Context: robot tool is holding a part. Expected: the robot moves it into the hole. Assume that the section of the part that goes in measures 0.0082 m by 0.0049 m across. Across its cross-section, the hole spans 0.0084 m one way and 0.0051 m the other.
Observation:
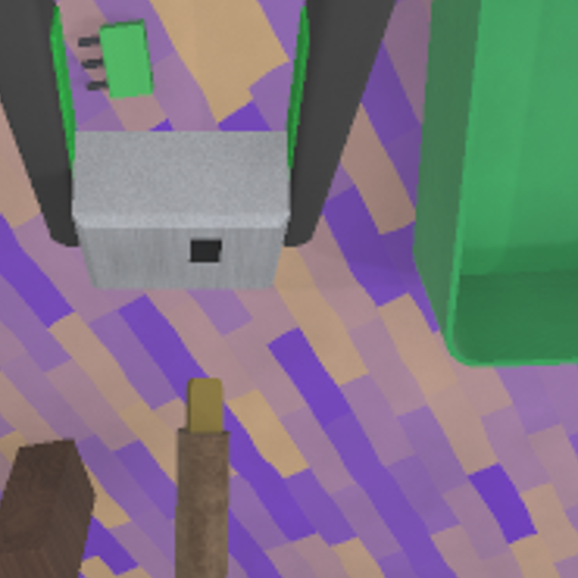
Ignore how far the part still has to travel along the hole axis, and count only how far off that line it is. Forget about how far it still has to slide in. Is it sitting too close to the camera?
Yes

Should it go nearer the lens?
No

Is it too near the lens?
Yes

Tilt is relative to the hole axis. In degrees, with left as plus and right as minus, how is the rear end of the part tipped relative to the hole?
+1.6°

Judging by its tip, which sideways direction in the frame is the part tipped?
Right

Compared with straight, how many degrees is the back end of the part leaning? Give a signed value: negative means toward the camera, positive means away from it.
+17.7°
